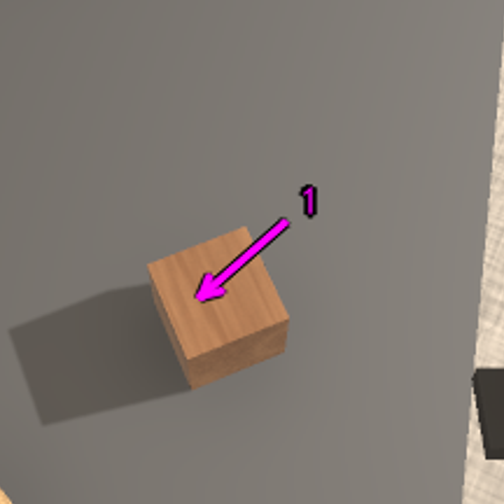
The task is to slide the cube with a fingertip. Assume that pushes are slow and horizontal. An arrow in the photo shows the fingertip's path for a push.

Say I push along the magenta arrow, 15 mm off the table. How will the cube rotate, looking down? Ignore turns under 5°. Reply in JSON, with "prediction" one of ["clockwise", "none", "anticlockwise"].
{"prediction": "anticlockwise"}
